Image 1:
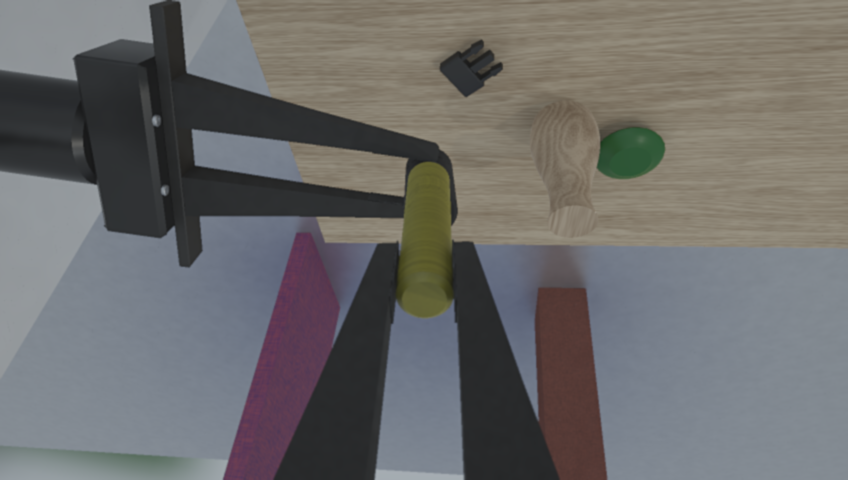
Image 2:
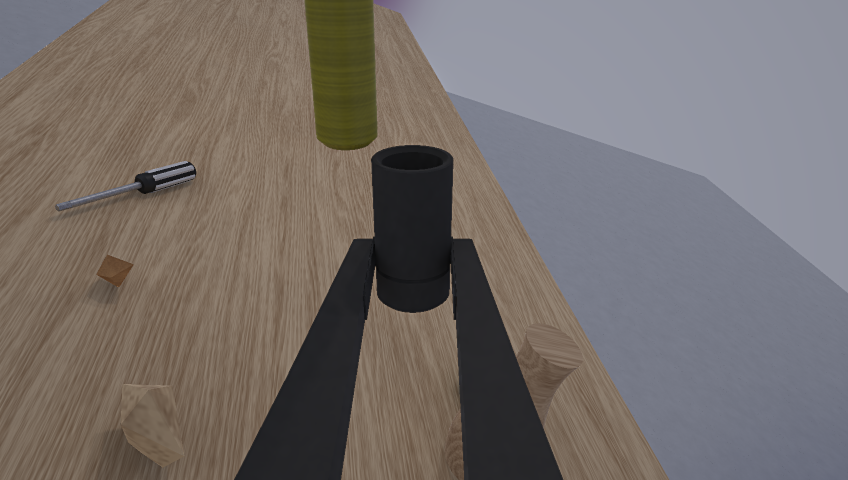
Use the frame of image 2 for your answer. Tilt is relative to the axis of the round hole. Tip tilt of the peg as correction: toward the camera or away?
As correction, the tip should be tilted 2° toward the camera.
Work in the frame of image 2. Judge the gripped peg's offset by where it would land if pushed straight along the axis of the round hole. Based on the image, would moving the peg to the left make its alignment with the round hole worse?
Yes
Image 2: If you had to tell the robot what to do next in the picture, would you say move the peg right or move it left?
I'd say move it right.
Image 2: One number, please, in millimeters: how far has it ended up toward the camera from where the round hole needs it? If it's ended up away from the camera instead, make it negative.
+1.6 mm
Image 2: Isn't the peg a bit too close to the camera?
Yes
